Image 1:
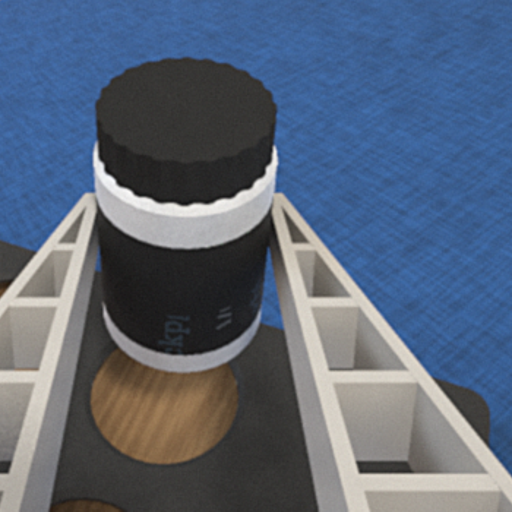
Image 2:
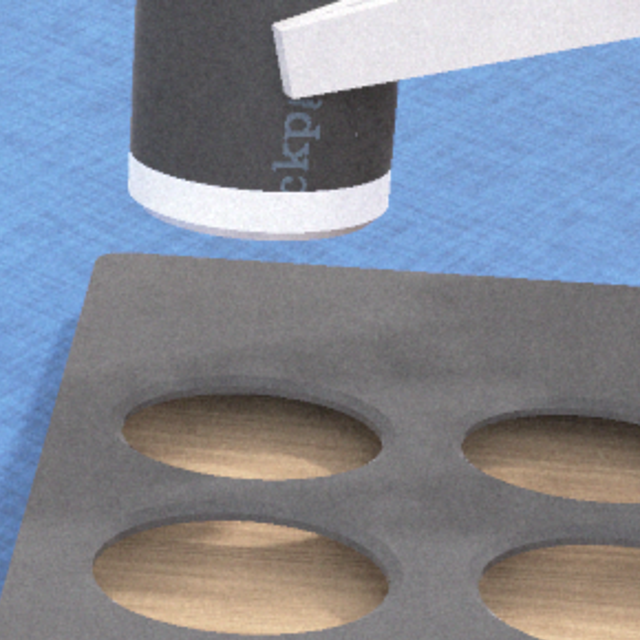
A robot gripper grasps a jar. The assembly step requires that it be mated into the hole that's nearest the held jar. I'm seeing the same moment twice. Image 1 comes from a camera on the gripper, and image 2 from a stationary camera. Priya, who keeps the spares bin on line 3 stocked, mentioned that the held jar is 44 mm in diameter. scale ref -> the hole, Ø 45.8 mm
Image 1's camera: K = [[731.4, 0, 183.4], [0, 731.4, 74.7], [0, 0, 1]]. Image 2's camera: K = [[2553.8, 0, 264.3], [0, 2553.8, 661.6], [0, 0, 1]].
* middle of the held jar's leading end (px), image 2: (257, 205)
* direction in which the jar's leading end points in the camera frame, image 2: [-0.06, 0.90, 0.44]
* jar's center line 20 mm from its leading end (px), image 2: (265, 88)
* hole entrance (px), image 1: (164, 388)
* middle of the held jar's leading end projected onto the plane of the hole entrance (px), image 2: (245, 414)
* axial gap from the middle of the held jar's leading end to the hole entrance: 37.7 mm
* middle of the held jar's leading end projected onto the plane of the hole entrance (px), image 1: (180, 389)
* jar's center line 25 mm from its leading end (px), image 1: (183, 244)
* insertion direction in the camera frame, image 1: [-0.01, 0.84, 0.54]
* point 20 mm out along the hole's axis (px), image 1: (164, 347)

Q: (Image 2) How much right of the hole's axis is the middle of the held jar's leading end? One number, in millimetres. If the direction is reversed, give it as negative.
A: -1.5

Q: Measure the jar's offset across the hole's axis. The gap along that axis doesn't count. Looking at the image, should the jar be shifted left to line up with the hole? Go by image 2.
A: No
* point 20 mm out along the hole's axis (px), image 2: (259, 315)
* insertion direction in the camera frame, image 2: [-0.06, 0.89, 0.44]
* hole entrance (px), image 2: (253, 424)

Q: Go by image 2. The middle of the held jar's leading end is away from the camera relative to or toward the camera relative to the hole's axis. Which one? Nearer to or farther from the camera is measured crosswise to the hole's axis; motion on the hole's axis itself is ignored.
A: away

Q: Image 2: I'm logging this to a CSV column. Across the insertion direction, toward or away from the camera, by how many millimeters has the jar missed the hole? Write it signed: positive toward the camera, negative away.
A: -4.8
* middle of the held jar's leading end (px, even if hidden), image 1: (182, 307)

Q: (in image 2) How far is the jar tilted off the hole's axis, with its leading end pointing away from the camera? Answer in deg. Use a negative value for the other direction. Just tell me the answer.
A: 0

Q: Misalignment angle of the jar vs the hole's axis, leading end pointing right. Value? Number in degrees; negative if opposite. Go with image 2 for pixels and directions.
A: 0
